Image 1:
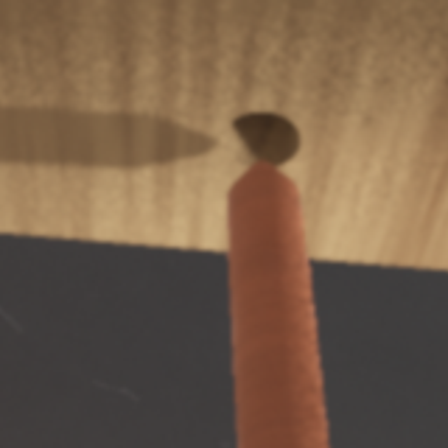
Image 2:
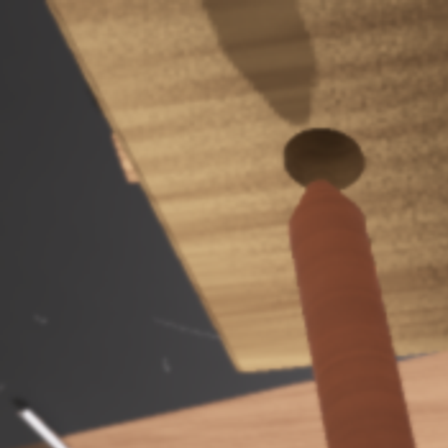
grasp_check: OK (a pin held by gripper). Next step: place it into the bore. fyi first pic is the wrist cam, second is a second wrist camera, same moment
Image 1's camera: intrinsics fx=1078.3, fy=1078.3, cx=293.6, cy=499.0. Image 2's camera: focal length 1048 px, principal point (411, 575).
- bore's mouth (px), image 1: (262, 141)
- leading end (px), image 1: (261, 172)
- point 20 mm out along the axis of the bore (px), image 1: (259, 290)
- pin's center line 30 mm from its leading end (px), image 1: (277, 379)
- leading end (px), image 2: (319, 191)
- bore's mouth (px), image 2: (323, 161)
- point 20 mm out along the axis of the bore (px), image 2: (316, 312)
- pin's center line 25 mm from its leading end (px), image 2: (359, 390)
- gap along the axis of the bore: 4 mm
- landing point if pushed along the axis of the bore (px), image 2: (320, 161)
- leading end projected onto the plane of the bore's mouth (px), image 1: (261, 143)
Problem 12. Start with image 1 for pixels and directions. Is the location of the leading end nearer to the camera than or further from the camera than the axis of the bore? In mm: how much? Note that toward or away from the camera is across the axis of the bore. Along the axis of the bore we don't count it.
0 mm
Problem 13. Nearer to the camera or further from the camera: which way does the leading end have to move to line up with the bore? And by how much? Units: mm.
0 mm
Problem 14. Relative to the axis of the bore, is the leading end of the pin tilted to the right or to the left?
left
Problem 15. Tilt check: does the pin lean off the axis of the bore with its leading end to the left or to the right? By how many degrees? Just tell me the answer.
left, 4 degrees
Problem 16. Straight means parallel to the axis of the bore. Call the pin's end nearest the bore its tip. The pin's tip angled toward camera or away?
away
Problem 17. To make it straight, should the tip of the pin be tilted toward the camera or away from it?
The tip should be tilted 10° toward the camera.
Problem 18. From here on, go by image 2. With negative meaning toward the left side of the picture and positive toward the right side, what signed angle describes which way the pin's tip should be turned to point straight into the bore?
+11°
